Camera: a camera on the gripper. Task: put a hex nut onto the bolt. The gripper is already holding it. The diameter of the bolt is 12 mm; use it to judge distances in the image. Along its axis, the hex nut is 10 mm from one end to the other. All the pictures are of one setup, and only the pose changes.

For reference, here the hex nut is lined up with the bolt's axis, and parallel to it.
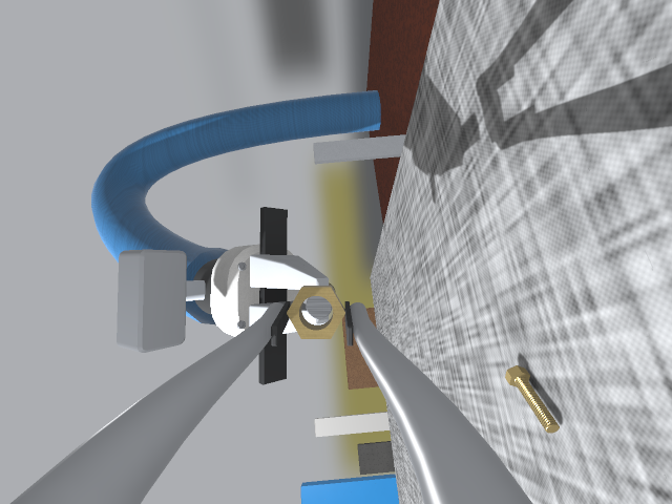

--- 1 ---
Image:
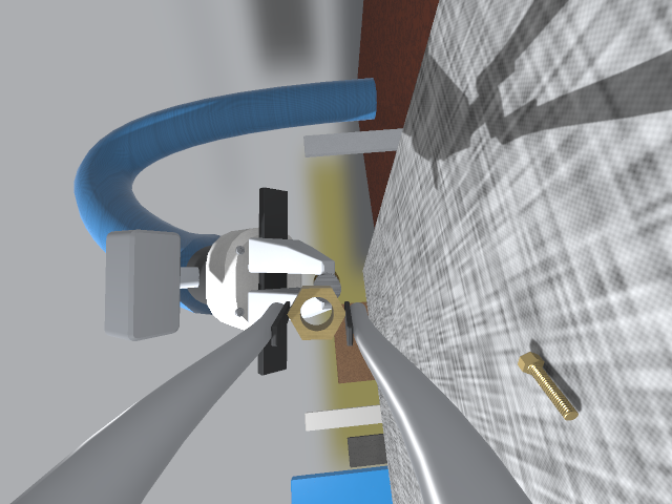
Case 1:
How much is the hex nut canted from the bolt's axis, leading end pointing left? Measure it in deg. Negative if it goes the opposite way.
3
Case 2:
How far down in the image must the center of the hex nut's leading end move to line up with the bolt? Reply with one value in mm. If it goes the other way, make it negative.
-8.2
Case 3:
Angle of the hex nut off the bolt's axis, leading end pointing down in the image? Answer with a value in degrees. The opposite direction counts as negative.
-1
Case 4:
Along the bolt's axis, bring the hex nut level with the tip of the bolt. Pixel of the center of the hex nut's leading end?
[316, 309]

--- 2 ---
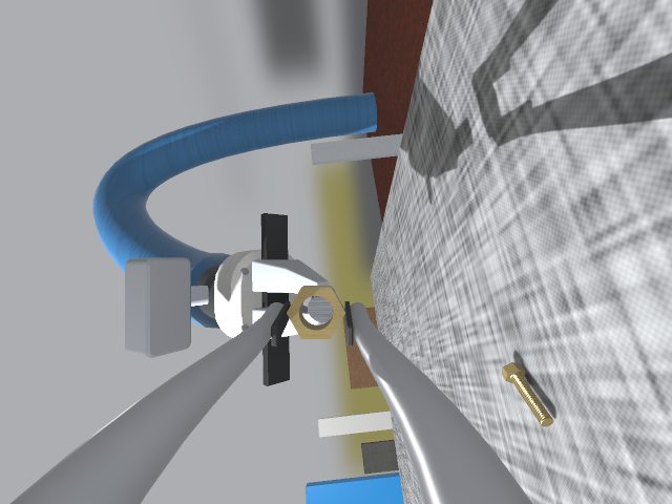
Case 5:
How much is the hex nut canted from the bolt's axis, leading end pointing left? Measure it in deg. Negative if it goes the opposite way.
0
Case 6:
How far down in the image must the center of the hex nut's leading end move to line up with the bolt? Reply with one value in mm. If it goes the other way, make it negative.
2.2
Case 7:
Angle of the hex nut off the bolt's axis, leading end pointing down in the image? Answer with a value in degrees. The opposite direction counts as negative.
0
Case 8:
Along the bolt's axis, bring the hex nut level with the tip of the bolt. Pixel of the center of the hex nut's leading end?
[319, 304]

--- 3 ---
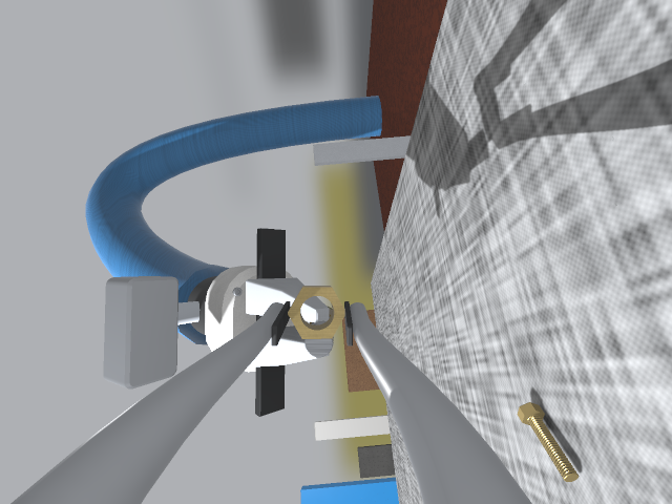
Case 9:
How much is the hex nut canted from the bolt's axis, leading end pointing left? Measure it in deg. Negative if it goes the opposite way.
5
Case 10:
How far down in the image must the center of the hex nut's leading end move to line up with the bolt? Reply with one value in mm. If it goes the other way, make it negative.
13.9
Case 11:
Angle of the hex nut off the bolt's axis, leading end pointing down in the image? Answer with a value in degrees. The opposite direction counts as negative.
0
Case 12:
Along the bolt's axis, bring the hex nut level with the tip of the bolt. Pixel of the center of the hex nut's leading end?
[316, 308]

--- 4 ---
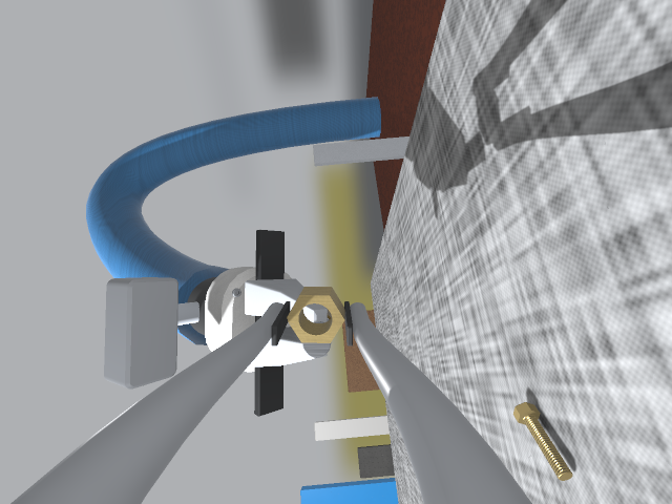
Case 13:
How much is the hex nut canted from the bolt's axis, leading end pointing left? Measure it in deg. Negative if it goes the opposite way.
-4
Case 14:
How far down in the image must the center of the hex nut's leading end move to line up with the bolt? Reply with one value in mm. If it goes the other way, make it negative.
14.7
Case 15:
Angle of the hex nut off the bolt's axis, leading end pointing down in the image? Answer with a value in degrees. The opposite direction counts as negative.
-15
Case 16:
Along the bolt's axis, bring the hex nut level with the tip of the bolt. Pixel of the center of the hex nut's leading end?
[319, 308]

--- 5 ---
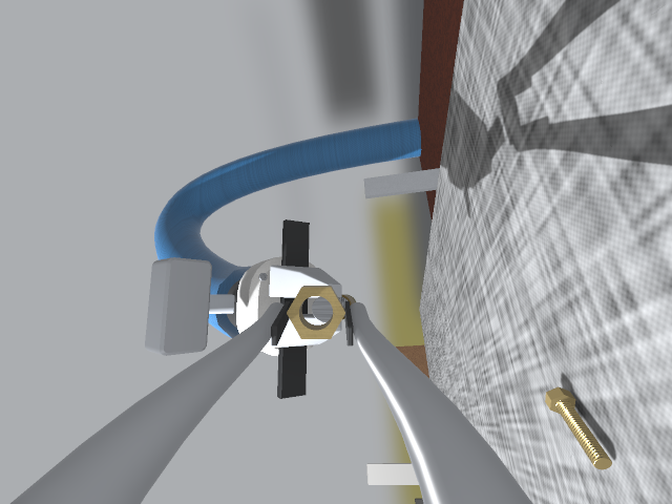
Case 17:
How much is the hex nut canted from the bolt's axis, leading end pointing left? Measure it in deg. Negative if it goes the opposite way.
9
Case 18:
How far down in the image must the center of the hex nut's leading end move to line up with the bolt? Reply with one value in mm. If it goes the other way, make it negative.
-0.1
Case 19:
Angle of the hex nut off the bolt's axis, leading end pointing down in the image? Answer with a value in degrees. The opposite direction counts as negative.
-6
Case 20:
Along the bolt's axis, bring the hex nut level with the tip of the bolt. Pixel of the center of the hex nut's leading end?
[321, 308]

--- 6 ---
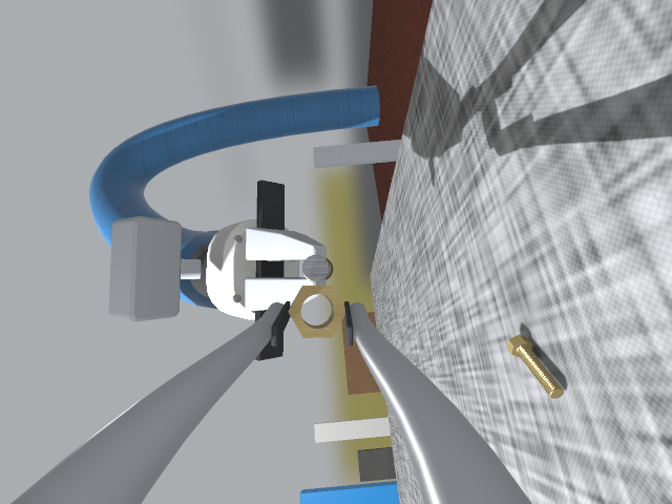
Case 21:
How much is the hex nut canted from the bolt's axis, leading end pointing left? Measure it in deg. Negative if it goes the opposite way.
8
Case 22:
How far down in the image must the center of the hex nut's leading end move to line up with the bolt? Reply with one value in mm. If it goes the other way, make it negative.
-16.7
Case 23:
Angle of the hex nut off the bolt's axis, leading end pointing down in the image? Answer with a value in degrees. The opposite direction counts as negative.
2
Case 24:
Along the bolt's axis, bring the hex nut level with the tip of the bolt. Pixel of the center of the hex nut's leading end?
[316, 307]

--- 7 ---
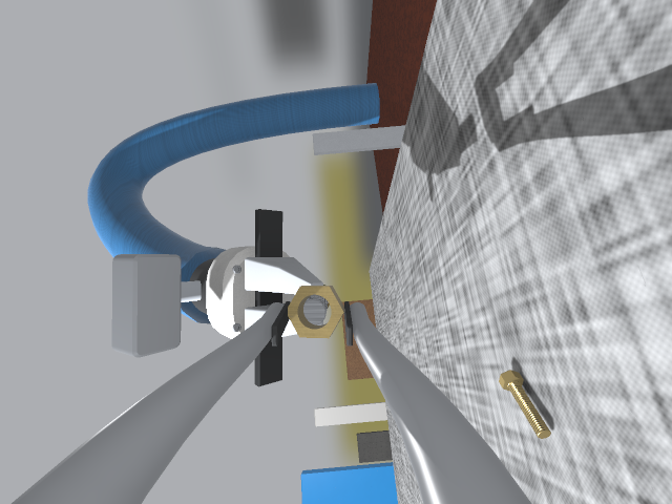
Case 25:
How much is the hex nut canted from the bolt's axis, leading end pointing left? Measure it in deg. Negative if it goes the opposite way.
-7
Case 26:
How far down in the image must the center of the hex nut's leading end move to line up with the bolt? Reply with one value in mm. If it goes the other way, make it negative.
3.3
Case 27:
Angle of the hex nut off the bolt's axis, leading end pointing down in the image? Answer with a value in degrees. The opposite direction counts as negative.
4
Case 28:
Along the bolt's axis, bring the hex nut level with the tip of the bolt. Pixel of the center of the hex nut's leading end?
[320, 305]
